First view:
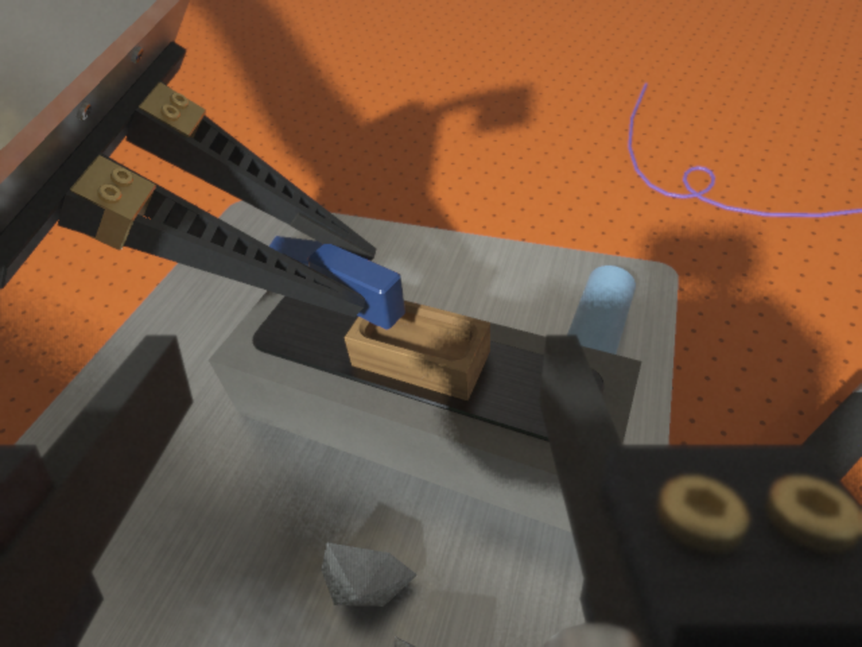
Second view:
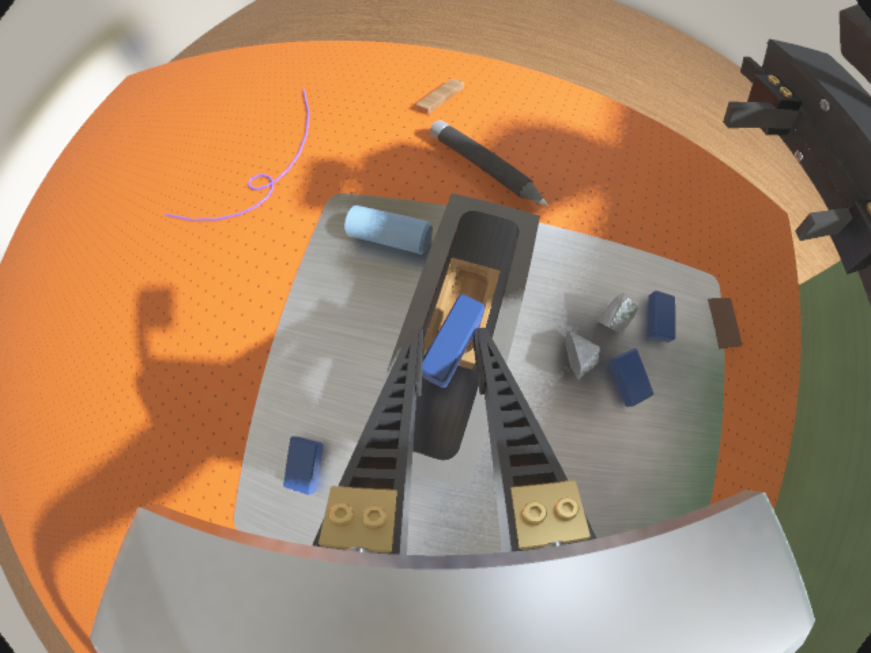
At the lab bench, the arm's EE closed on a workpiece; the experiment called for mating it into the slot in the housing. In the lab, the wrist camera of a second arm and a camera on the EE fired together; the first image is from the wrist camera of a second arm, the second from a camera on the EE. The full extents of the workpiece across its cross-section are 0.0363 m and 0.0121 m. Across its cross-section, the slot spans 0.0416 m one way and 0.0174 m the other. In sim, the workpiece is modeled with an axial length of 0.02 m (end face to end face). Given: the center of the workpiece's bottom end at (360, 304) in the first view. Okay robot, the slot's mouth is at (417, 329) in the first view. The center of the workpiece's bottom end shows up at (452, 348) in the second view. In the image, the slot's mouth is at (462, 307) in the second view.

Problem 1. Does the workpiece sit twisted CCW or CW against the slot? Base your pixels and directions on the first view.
It sits twisted 11.1° CW.

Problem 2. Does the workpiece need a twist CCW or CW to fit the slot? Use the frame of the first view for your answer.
It needs an 11.1° twist CCW.

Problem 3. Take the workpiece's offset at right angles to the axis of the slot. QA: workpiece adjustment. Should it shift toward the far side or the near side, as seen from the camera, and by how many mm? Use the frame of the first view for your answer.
Near side, 11.4 mm

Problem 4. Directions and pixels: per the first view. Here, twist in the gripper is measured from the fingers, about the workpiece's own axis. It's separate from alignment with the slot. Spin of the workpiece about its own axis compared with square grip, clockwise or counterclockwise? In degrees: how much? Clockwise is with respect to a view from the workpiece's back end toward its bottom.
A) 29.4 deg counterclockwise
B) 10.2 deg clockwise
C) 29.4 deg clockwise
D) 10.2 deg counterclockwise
C
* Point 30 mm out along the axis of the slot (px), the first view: (409, 272)
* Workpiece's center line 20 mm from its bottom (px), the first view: (352, 266)
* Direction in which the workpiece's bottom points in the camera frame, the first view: [0.05, 0.68, 0.73]
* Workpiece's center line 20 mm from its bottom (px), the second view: (452, 336)
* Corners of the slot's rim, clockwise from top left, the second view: (457, 266), (490, 275), (468, 351), (433, 341)
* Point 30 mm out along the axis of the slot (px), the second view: (465, 282)
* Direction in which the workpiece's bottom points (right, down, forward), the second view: [0.05, 0.30, 0.95]
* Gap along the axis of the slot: 7.4 mm
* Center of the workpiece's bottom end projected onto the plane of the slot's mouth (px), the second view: (452, 351)
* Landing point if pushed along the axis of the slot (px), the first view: (363, 317)

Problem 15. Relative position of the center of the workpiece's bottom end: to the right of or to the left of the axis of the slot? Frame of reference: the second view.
Left

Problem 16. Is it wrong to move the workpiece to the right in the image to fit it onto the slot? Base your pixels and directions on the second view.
No
